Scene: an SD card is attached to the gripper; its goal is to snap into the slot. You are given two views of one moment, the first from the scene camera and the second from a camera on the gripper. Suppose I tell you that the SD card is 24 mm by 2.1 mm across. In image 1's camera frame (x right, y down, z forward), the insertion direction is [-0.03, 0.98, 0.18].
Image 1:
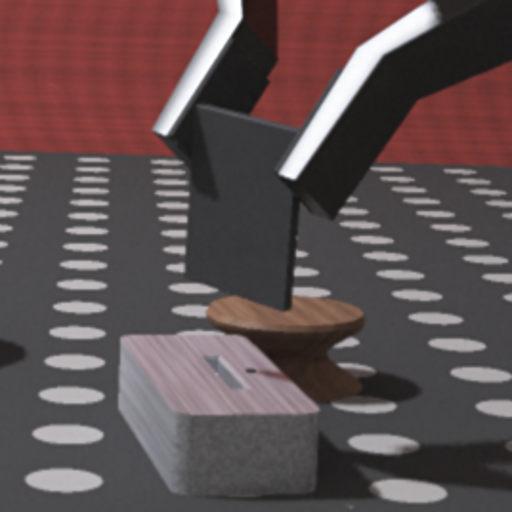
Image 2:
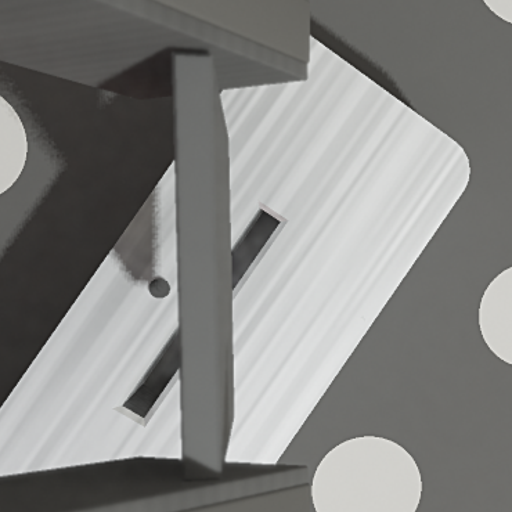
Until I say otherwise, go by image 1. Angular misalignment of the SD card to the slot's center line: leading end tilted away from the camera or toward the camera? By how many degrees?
Away, 6°
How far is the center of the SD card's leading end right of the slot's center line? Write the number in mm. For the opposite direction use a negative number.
1
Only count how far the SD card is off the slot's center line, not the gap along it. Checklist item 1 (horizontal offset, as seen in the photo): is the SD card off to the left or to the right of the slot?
Right
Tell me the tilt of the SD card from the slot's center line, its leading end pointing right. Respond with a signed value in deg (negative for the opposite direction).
-1
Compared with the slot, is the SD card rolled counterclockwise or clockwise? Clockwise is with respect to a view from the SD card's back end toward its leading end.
Counterclockwise
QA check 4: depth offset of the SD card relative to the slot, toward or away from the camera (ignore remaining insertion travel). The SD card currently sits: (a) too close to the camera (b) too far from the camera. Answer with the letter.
a
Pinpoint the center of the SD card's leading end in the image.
x=236, y=294
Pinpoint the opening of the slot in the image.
x=225, y=372
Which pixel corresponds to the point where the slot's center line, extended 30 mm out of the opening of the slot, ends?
x=232, y=208
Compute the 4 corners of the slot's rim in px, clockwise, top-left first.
x=205, y=356, x=218, y=356, x=247, y=388, x=233, y=388
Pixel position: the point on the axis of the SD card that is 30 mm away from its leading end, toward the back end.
x=248, y=128
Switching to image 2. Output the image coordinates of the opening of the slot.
x=201, y=313
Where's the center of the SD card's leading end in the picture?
x=219, y=278
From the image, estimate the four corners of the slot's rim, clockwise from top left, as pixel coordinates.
x=259, y=207, x=280, y=221, x=143, y=419, x=120, y=406
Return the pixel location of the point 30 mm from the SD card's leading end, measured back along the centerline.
x=198, y=270
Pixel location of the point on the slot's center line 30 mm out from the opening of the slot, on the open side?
x=150, y=360
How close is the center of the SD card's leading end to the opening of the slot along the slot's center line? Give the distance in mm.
16 mm
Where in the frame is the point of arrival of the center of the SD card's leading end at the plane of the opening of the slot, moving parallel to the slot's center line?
x=235, y=266
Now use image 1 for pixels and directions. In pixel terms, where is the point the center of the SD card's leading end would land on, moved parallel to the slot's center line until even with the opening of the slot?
x=232, y=379
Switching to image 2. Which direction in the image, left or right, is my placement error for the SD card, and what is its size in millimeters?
Right, 3 mm
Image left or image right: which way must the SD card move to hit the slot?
Image left
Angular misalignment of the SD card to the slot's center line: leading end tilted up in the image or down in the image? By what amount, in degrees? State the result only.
Down, 5°
